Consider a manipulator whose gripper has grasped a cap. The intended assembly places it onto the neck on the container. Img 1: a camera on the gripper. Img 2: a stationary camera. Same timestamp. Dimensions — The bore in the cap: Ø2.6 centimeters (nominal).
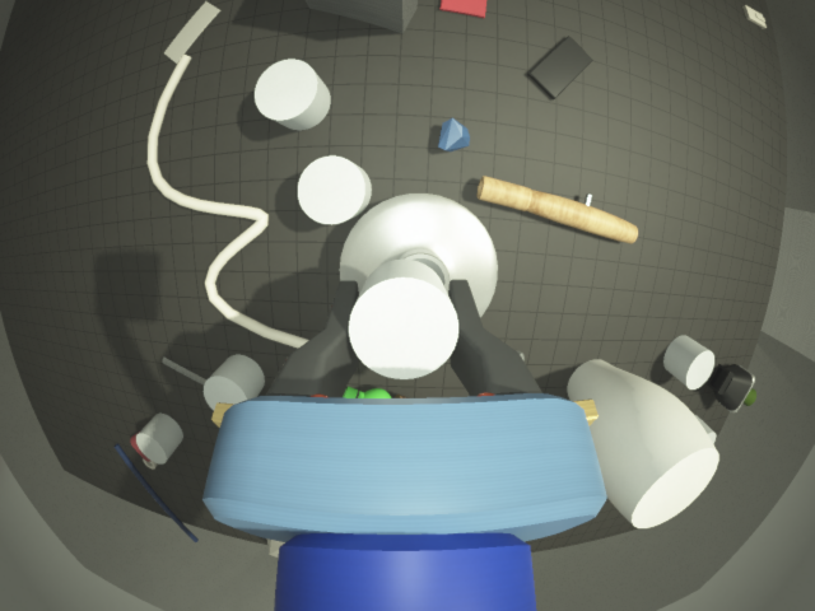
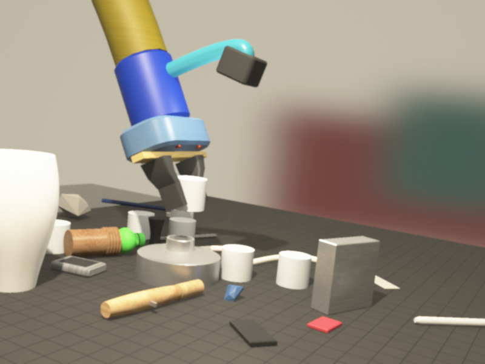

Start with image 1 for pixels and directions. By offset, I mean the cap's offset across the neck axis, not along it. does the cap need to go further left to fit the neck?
no
